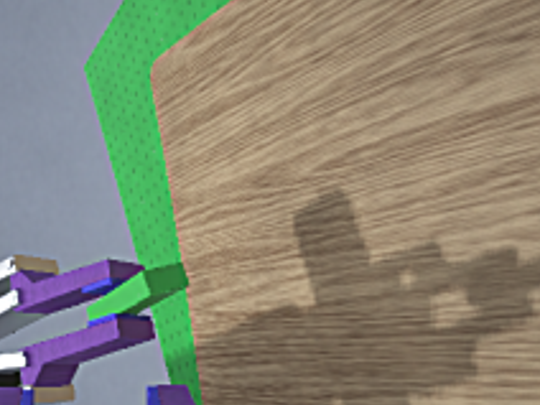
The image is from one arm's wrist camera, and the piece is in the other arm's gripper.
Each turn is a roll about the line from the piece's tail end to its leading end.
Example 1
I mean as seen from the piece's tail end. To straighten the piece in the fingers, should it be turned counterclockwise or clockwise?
Counterclockwise

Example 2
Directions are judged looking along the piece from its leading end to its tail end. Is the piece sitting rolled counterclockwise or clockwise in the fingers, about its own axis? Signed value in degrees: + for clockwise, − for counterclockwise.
-10.2

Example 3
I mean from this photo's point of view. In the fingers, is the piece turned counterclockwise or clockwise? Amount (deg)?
Counterclockwise, 10.2°
